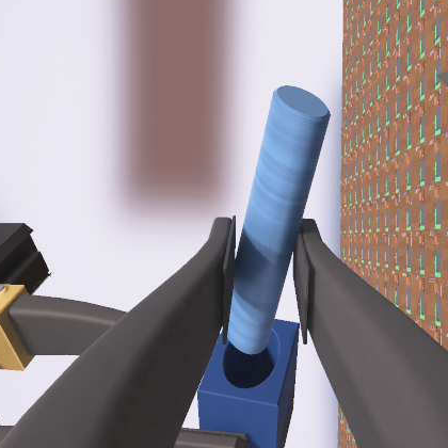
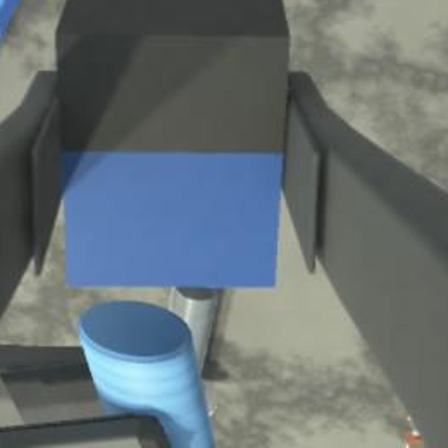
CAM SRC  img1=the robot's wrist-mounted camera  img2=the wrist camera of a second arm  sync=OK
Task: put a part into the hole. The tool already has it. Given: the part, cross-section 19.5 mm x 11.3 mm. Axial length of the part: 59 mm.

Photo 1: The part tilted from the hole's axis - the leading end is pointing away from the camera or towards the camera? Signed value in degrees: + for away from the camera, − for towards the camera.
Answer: -6

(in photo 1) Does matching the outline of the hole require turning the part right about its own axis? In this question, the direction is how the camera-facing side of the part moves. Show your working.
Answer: Across its leading end, its midline runs from (225, 327) to (264, 328)
Matched to the hole, that would run from (225, 322) to (264, 334)
So it's rolled about 23° right
So: no

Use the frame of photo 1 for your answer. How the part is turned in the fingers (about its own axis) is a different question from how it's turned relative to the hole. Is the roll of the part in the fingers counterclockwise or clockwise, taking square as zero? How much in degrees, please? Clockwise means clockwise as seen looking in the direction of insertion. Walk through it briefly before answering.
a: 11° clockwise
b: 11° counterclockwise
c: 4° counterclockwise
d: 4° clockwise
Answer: Across its leading end, its midline runs from (225, 327) to (264, 328)
Square in the fingers, that would run from (225, 325) to (264, 331)
So it's rolled about 11° counterclockwise
So: b

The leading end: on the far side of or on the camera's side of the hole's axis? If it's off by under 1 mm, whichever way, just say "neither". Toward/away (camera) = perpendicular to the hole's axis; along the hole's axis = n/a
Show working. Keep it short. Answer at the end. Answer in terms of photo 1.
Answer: Photo 1: leading end at (245, 328), hole at (252, 353)
Photo 2: leading end at (133, 327), hole at (173, 243)
Let g be the gap along the axis, d the offset away from photo 1's camera, and s the offset to the right in photo 1
s ≈ -1.9 mm
In photo 1 it looks 6.1 mm out along the axis: 0.66 g + 0.75 d + 0.01 s = 6.1
In photo 2 it looks -6.3 mm across the axis (right is positive): 0.96 d + 0.27 s = -6.3
Solving: g = 16.1 mm, d = -6.0 mm
So: camera's side

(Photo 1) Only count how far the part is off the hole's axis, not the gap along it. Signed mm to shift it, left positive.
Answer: -1.9 mm

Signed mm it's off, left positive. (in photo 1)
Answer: 1.9 mm
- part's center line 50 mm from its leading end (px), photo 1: (291, 141)
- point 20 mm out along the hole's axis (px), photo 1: (252, 298)
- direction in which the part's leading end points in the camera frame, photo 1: [-0.24, 0.88, 0.42]
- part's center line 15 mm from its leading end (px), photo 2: (148, 387)
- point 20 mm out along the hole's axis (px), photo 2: (173, 346)
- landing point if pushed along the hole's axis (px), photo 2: (131, 244)
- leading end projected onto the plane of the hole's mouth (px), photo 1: (244, 372)
